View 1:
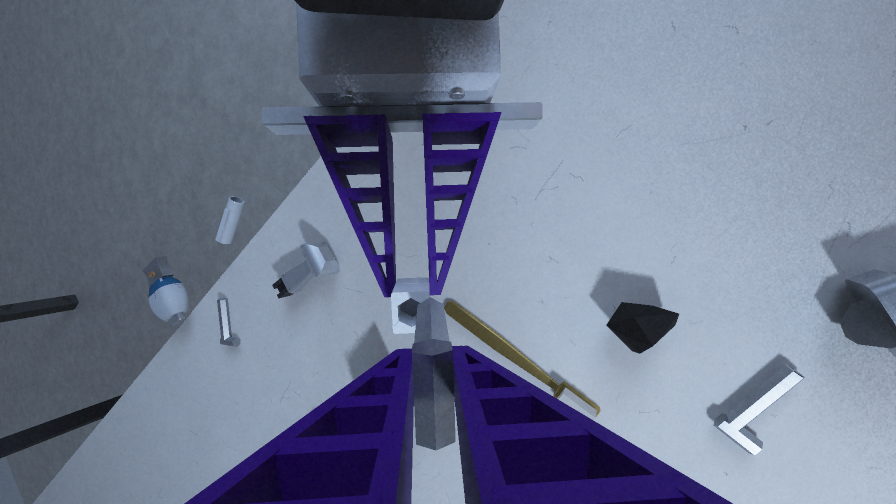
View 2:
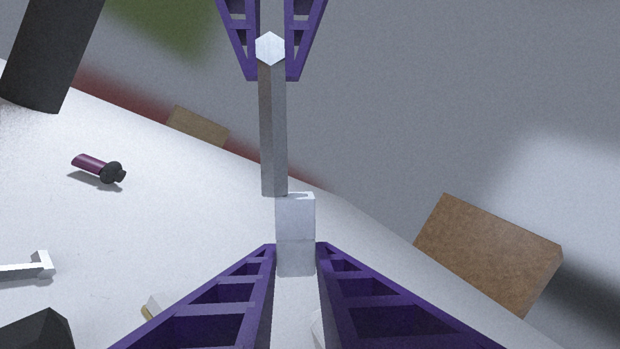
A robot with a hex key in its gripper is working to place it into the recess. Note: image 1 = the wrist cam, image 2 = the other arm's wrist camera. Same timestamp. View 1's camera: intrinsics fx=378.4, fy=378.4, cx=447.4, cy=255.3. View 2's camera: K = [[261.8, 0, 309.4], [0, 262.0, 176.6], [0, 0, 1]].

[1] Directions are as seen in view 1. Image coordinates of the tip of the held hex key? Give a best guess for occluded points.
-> (430, 311)

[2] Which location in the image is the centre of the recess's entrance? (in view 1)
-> (411, 312)

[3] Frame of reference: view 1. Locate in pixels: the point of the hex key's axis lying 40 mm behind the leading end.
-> (432, 365)

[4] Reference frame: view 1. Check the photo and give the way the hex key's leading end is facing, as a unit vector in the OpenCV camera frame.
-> [-0.06, -0.13, 0.99]

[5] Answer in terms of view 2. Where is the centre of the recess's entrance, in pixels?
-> (294, 195)

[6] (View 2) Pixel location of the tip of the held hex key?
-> (275, 195)

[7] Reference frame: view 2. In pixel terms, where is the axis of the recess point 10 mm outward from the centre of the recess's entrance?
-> (294, 163)

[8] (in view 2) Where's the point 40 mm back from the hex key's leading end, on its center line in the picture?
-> (271, 60)

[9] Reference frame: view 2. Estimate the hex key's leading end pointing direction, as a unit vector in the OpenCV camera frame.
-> [0.01, 0.99, 0.11]

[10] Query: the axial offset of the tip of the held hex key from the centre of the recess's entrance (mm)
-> 0 mm

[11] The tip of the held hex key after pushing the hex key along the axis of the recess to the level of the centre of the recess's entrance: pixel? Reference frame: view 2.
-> (275, 195)

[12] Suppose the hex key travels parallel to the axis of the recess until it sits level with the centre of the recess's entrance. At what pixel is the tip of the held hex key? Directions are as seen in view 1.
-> (430, 310)

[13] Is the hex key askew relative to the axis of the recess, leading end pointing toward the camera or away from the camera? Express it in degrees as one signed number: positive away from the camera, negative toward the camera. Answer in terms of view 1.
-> 0

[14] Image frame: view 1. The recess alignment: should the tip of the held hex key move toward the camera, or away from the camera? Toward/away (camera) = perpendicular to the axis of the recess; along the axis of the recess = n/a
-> Away

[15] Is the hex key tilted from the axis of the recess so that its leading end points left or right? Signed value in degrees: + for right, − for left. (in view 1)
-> 0

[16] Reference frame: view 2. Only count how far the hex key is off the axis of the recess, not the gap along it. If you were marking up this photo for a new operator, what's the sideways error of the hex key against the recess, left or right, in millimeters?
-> Left, 6 mm

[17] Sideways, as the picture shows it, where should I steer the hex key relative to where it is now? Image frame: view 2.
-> Further right
